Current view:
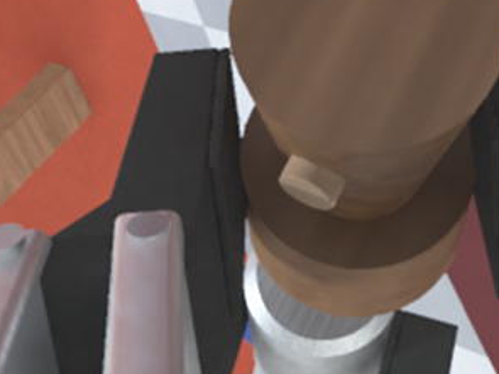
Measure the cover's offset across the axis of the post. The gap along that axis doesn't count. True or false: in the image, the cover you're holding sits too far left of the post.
False
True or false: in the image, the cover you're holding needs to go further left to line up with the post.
True
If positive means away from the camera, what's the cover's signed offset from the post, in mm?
+1 mm
